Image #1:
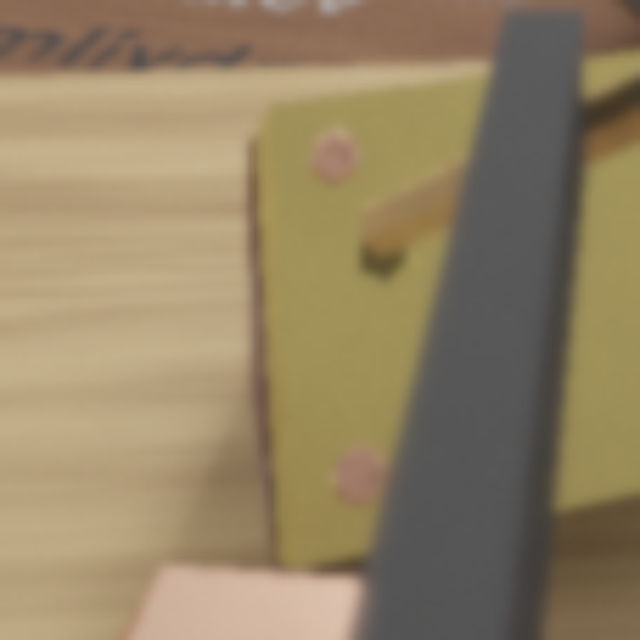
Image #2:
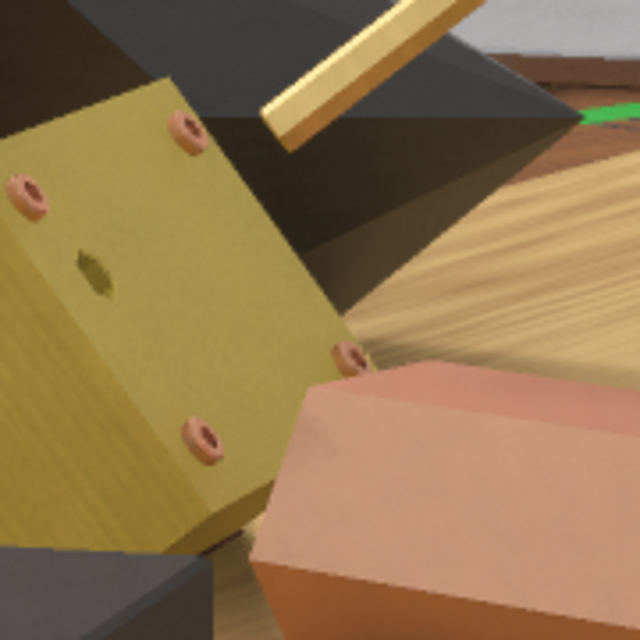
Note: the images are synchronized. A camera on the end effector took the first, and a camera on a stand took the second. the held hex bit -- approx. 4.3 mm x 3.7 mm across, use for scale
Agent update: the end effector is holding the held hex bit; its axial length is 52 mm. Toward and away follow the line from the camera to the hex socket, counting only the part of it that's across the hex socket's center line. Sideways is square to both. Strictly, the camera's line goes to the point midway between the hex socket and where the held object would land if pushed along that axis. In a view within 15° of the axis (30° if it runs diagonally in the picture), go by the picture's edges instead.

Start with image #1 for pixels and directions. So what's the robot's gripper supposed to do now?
Tilt the held hex bit's tail end 16 deg left and 4 deg down in the image, pivoting on its tip. Twist it 9 deg counterclockwise, as seen from its tail end. Shift the held hex bit 3 mm right and 1 mm up in the image. Then slide it straight in.
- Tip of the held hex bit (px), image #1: (381, 227)
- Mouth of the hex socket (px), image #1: (383, 251)
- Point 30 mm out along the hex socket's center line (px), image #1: (434, 204)
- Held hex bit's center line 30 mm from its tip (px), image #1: (565, 141)
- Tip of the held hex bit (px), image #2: (274, 132)
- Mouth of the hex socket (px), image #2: (97, 274)
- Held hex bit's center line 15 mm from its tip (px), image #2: (423, 17)
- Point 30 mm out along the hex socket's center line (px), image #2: (367, 62)
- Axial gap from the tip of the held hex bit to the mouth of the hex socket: 21 mm
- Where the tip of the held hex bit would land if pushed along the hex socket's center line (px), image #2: (85, 281)
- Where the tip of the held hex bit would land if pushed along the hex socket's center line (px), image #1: (351, 257)
